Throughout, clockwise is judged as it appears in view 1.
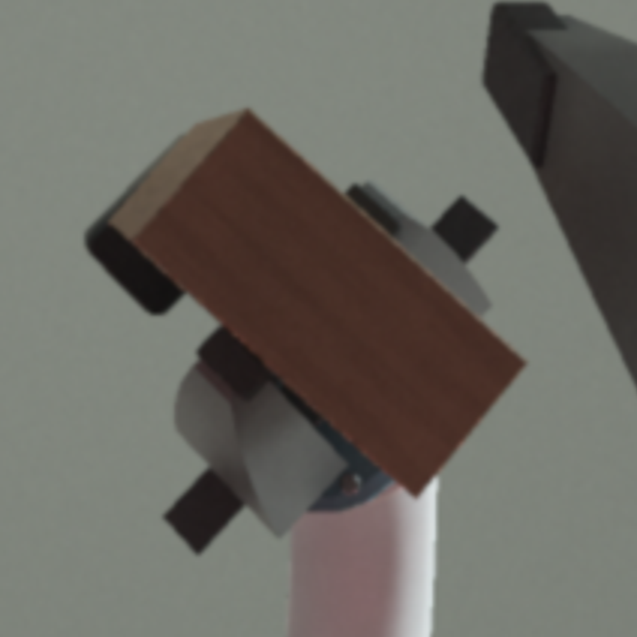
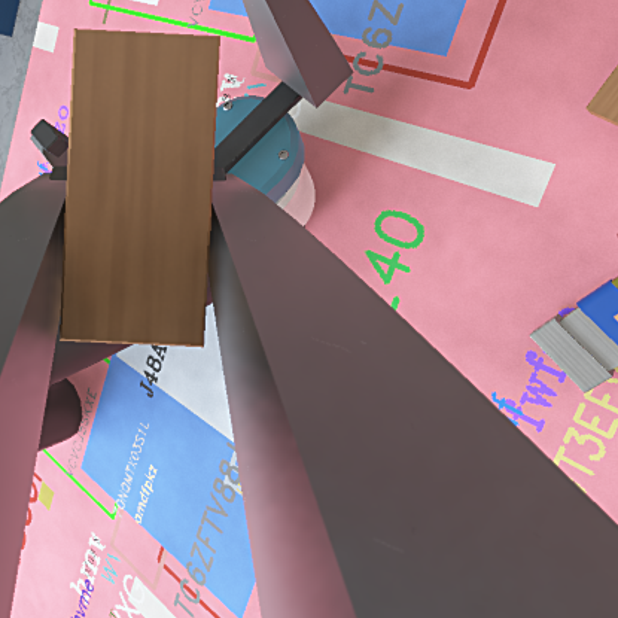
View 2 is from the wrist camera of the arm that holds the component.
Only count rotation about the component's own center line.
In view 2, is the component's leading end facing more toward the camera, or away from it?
Away
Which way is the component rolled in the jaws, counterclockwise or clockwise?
Counterclockwise
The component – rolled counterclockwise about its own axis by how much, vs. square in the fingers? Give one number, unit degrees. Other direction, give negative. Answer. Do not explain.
3
